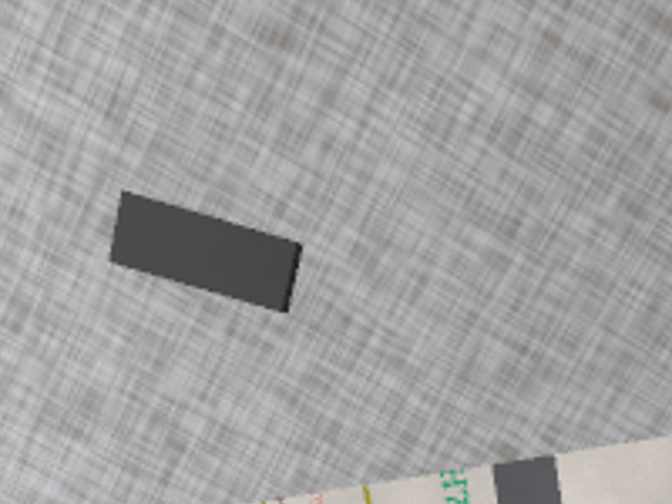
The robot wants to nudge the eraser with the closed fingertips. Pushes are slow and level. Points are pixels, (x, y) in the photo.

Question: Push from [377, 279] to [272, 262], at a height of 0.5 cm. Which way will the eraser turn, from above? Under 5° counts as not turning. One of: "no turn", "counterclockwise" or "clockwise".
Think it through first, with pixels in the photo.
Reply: In the photo, it goes mostly left.
The center of mass is at [207, 252].
The push's line passes through the center of mass.
Pushing left, through the center of mass, slides it with almost no turn.
Answer: no turn
